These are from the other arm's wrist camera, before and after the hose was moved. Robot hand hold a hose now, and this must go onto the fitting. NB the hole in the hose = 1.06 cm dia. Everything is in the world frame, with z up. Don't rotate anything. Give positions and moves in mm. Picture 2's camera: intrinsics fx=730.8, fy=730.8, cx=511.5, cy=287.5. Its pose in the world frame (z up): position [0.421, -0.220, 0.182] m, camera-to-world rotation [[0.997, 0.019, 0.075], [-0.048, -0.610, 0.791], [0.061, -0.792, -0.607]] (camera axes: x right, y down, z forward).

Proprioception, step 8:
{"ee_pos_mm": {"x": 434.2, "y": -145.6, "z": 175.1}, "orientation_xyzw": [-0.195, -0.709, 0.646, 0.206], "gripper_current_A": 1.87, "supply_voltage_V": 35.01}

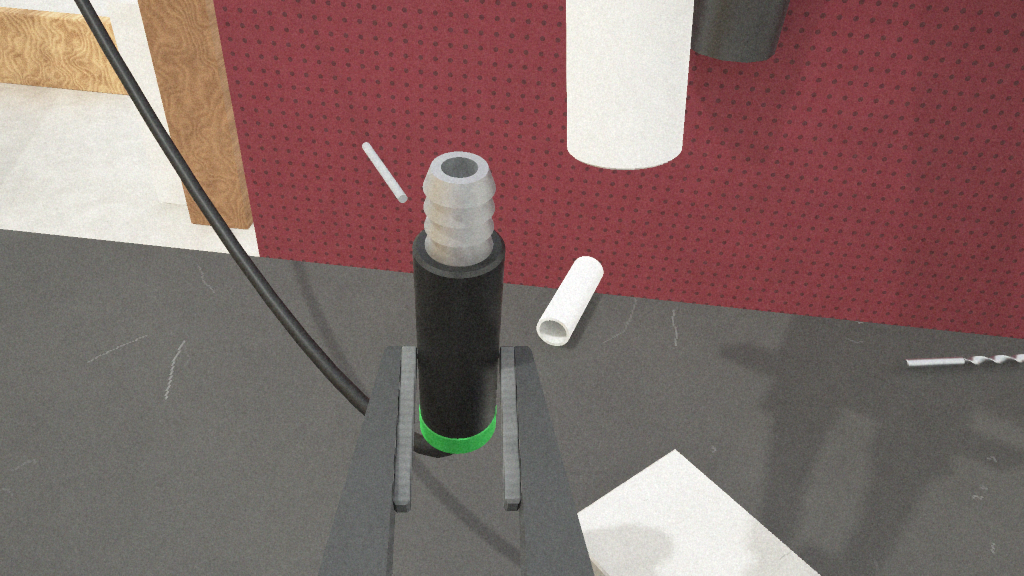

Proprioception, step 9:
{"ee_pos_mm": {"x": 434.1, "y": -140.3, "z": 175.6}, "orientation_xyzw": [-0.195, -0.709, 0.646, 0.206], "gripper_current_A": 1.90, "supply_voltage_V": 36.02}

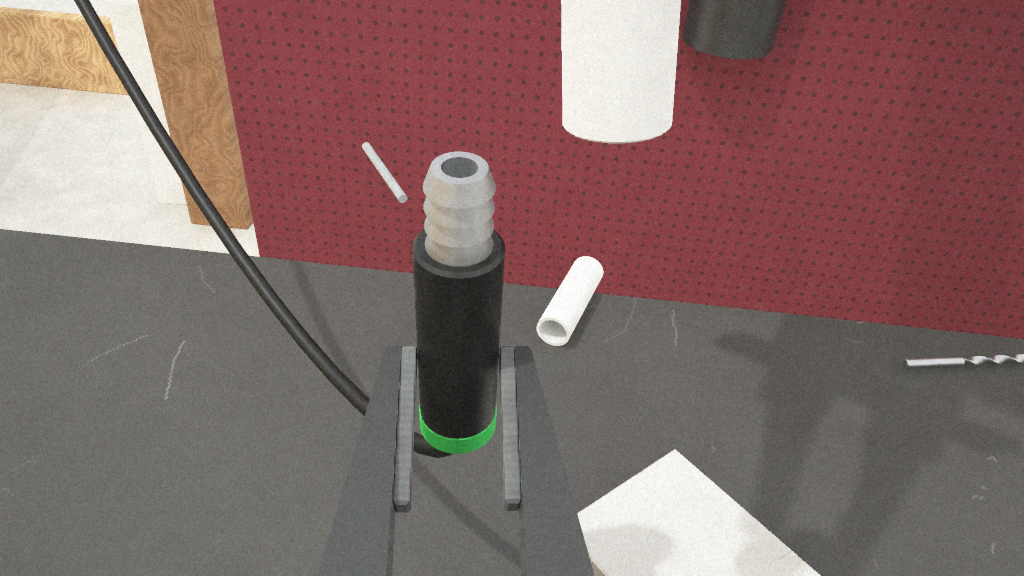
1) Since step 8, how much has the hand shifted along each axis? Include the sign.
{"x": -0.1, "y": 5.3, "z": 0.5}
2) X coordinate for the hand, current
434.1 mm
